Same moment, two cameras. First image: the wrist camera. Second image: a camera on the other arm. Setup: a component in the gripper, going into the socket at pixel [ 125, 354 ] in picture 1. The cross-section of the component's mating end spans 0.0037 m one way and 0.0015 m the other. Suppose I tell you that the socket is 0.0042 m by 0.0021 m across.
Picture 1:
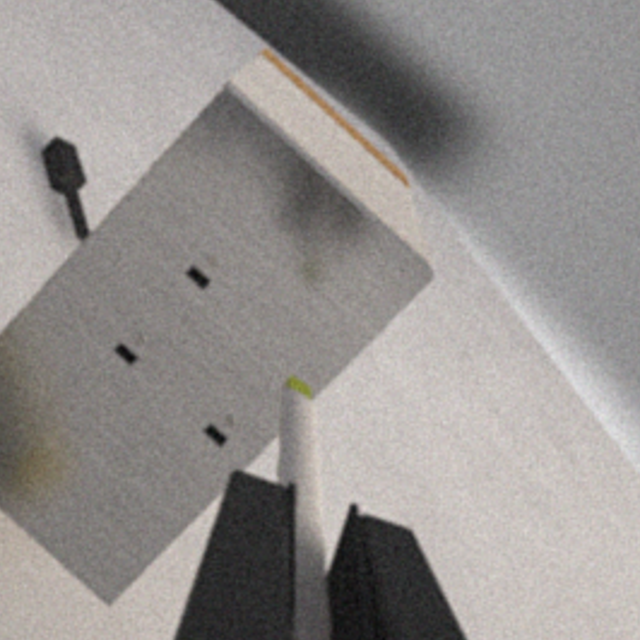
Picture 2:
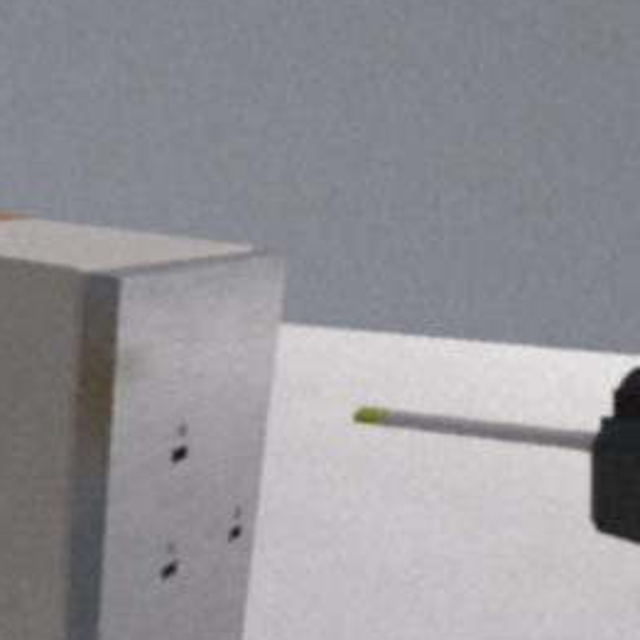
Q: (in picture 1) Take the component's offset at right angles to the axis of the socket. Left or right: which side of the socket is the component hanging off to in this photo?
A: right
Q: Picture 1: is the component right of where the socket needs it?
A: yes
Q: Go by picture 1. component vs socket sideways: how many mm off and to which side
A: 28.5 mm, right
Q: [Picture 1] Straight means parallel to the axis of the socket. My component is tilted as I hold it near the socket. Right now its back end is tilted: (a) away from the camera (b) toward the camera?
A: b
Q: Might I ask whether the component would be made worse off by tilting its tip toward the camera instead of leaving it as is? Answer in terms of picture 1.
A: No
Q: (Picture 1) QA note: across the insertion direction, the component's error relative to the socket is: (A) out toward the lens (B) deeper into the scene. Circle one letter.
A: A
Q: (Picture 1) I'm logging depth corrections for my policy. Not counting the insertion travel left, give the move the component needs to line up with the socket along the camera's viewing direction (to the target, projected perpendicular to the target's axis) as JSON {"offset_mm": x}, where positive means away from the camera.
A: {"offset_mm": 17.4}
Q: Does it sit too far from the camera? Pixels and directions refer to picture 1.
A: No.
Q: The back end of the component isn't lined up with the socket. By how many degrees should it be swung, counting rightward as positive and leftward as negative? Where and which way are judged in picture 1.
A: -2°
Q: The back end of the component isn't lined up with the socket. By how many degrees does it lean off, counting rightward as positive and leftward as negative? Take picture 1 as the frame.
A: +2°
